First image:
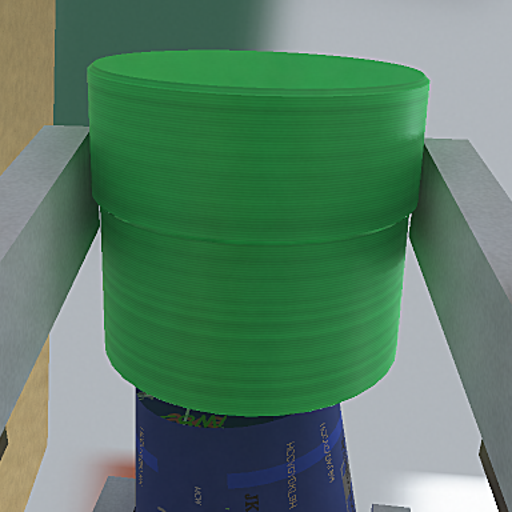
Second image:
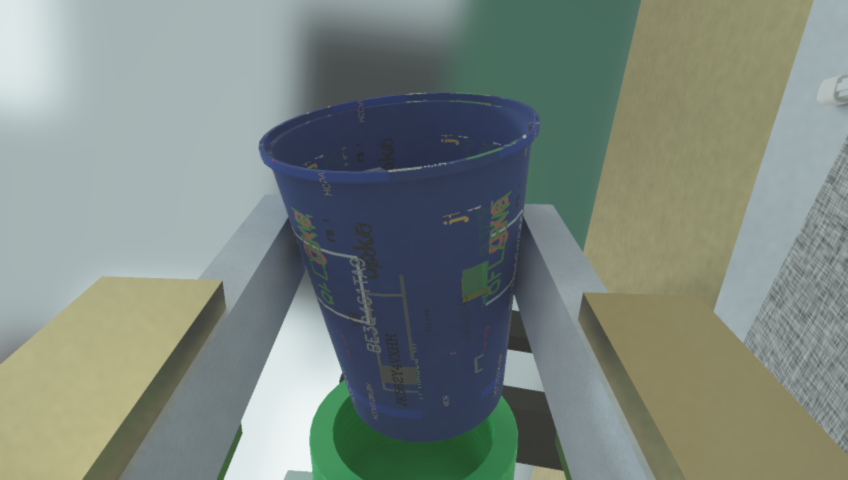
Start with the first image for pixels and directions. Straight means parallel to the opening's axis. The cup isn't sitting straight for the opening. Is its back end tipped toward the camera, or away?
Toward
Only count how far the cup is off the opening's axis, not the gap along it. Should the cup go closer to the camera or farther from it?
Closer
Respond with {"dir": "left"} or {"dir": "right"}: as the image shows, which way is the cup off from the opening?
{"dir": "left"}
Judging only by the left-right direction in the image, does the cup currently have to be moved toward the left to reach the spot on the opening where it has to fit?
No
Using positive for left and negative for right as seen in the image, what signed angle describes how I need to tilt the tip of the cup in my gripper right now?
-5.1°
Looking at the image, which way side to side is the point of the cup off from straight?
Left
